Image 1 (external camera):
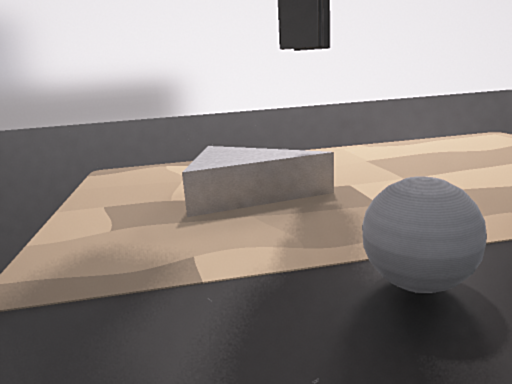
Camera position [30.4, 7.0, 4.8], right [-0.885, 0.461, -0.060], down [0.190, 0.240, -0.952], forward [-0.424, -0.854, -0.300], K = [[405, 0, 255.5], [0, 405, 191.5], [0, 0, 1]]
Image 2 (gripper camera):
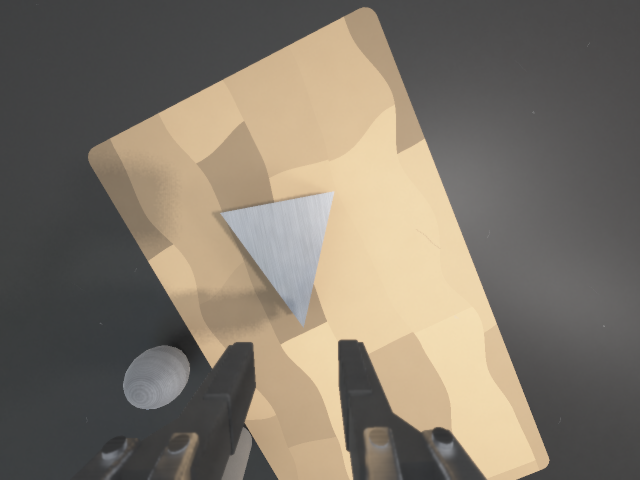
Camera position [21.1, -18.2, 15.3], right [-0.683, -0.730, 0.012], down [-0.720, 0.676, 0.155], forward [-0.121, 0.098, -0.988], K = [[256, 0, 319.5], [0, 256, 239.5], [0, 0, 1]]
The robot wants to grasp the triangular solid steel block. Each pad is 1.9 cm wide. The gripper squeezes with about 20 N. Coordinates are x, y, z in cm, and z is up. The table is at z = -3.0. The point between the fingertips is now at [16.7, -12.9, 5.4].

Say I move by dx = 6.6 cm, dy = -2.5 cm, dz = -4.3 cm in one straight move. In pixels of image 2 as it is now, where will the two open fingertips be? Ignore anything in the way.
[219, 205] and [283, 204]

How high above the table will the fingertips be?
4.1 cm

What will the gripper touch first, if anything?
Nothing

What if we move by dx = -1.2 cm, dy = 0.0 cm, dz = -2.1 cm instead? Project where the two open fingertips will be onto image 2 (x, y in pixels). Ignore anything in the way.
[281, 353] and [350, 351]

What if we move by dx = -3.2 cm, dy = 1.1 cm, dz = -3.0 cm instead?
[294, 380] and [357, 378]

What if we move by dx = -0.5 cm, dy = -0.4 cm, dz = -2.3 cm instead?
[279, 337] and [347, 336]

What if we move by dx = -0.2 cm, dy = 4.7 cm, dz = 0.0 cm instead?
[183, 434] and [263, 432]

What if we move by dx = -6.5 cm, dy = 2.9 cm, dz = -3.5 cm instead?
[312, 429] and [370, 428]

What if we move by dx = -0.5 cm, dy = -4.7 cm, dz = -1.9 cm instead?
[340, 285] and [413, 283]

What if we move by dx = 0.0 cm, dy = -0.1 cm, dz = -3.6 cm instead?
[271, 322] and [334, 321]
